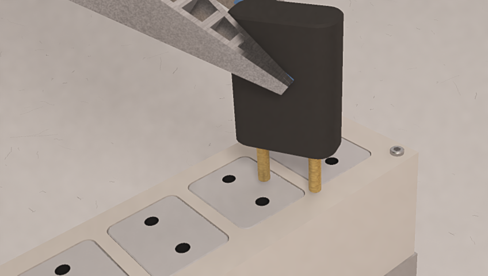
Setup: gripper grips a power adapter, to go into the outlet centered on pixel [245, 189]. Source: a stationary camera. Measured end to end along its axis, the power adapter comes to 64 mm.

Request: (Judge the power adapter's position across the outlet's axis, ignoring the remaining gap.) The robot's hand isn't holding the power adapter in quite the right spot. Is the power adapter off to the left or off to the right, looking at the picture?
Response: It's off to the right.
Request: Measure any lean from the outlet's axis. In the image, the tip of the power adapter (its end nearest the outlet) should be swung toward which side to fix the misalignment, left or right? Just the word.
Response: right
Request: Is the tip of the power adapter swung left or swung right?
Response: It's swung left.
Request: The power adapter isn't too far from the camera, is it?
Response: No, it isn't.
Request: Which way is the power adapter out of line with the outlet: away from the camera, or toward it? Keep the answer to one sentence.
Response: It is out of line toward the camera.
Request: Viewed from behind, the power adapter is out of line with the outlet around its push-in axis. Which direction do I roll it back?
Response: Clockwise
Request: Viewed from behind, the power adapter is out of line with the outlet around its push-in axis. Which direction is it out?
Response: Counterclockwise
